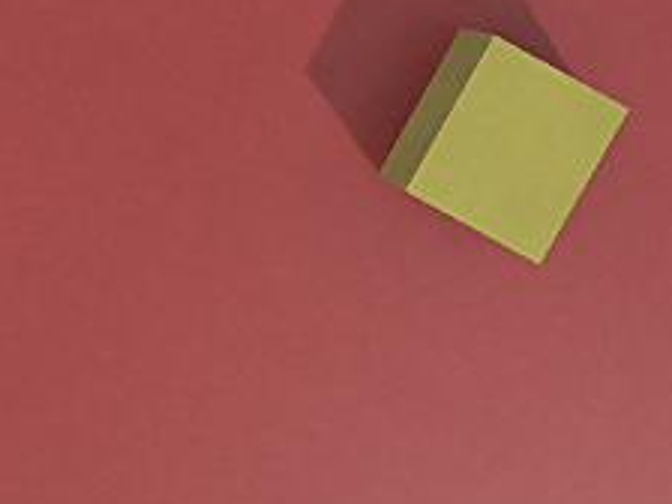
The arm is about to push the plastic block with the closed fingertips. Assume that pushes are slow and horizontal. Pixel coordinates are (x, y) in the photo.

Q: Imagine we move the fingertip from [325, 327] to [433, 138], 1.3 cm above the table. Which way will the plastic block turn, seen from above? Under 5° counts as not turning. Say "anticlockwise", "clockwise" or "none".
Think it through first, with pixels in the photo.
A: In the photo, it goes mostly up.
The center of mass is at [499, 142]. Projected to the push's height, it's at [507, 146].
The push's line passes left of the center of mass.
Pushing up, left of the center of mass, turns it clockwise.
Answer: clockwise
